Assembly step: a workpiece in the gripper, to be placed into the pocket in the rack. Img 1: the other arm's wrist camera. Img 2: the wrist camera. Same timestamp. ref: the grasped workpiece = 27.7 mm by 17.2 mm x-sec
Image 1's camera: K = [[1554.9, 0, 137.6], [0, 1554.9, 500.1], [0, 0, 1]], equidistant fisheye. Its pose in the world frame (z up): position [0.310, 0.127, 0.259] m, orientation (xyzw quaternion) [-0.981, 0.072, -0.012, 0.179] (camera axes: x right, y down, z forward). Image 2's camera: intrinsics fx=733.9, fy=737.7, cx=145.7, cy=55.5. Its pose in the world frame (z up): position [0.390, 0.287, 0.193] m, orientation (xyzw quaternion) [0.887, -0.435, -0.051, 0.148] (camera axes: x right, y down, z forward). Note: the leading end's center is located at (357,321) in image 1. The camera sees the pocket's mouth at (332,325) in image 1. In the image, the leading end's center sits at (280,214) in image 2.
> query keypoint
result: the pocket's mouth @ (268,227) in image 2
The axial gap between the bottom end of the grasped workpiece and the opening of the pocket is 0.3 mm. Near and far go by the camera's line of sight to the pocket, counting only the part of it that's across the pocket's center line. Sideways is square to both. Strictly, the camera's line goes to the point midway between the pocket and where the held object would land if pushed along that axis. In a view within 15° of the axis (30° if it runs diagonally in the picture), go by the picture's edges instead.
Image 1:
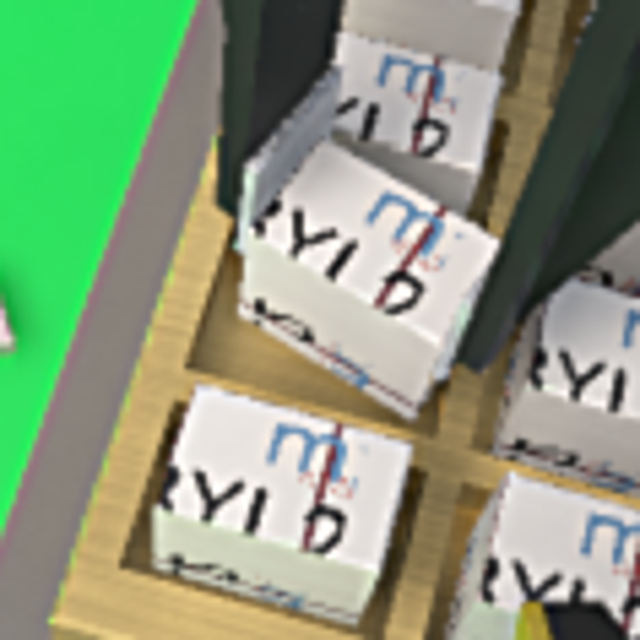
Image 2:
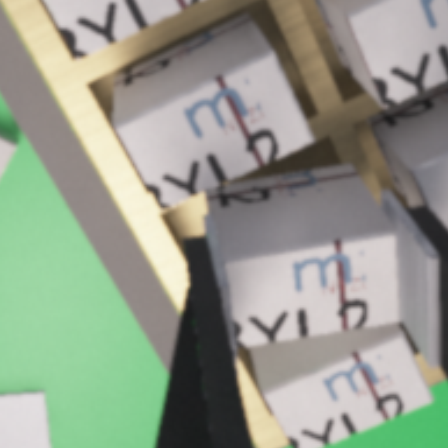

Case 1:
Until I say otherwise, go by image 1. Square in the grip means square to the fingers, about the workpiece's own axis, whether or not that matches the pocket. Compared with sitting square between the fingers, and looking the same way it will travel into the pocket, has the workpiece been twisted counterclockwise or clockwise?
counterclockwise

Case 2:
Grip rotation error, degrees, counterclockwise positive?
+2°

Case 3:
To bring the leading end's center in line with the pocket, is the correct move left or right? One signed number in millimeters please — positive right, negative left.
-3.2

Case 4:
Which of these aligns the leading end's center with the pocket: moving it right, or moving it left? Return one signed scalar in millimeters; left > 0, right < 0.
3.2

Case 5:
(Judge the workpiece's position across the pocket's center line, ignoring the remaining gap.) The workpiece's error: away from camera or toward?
Away from the camera.

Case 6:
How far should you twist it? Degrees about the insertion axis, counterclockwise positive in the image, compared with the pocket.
+17

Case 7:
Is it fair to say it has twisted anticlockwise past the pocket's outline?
No
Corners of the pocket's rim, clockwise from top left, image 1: (232,218), (473,285), (436,440), (183,368)
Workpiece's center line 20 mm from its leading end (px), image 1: (376,250)
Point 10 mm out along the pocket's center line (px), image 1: (340,291)
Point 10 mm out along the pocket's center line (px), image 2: (279,256)
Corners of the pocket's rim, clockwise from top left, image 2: (157,214), (329,135), (376,239), (212,312)
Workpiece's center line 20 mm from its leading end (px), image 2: (307,278)
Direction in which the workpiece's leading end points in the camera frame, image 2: [-0.05, -0.32, 0.95]
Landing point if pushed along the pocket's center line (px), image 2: (280,213)
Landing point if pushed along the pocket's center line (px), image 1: (357,322)
